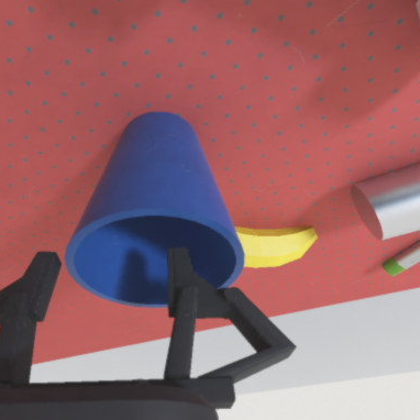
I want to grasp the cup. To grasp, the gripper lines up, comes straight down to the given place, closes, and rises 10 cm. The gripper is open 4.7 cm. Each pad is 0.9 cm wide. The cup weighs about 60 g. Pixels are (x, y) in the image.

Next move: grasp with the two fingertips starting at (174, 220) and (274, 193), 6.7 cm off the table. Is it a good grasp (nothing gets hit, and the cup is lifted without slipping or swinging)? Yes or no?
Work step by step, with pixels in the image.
Way in: clear.
The fingers overlap it by 2.2 cm from their tips.
Width at the pads: 0.5 cm
Once gripped, the pads press on it head-on.
Weight: about 60 g
Center of mass: (158, 190), 3.4 cm horizontally from the middle of where it's gripped
The pads can hold that.
Answer: Yes
